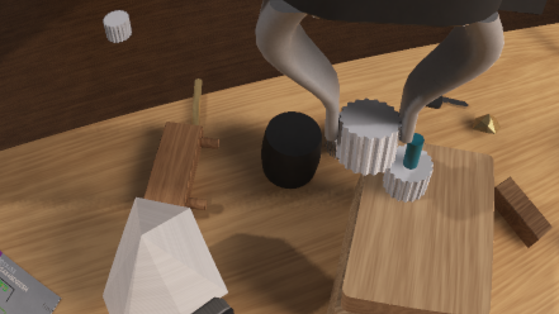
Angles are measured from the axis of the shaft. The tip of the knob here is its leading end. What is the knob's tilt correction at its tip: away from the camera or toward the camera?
The tip needs 9.7° away from the camera.
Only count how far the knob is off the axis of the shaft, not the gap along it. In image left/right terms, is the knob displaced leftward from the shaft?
Yes
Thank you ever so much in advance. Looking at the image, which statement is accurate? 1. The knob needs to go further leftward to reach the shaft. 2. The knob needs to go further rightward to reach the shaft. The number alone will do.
2
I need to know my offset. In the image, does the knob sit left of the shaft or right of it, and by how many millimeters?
Left of it, 20.1 mm
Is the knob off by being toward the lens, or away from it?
Toward the lens, 27.0 mm.
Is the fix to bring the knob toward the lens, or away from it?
Away from the lens, 27.0 mm.
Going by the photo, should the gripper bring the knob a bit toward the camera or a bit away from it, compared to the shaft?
A bit away from the camera, 27.0 mm.
